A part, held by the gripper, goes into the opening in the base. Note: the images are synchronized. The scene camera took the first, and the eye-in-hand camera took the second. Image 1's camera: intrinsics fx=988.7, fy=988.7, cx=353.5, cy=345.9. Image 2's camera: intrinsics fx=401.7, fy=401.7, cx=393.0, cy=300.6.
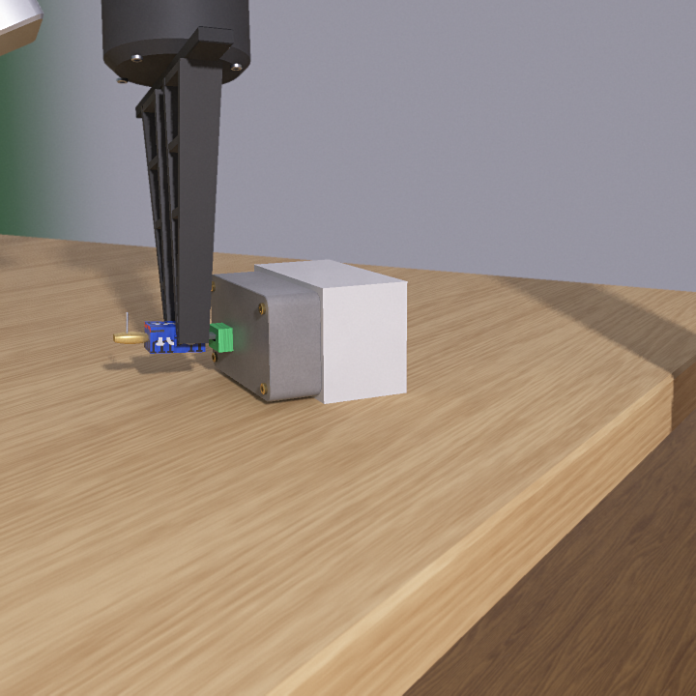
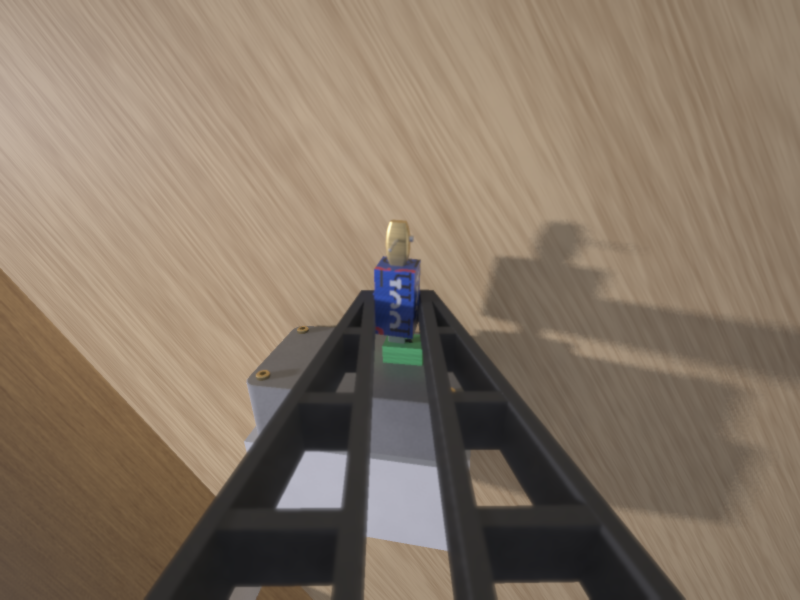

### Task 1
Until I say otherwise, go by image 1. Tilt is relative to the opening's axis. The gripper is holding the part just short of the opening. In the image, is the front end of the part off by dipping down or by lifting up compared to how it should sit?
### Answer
down
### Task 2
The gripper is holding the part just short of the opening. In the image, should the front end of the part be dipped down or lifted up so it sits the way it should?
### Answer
up
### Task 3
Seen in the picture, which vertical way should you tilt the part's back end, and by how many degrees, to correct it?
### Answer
Down, 4.2°
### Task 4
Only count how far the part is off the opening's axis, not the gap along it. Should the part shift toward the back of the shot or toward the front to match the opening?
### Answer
Toward the back
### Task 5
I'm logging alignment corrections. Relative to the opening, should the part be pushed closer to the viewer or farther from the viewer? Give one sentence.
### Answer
It should be pushed farther from the viewer.
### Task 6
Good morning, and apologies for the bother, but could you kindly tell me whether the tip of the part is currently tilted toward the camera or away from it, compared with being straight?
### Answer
Toward
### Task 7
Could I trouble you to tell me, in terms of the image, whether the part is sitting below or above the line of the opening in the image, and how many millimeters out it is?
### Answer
Above, 0.9 mm
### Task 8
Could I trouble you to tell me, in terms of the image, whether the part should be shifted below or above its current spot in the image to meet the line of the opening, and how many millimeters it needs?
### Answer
Below, 0.9 mm
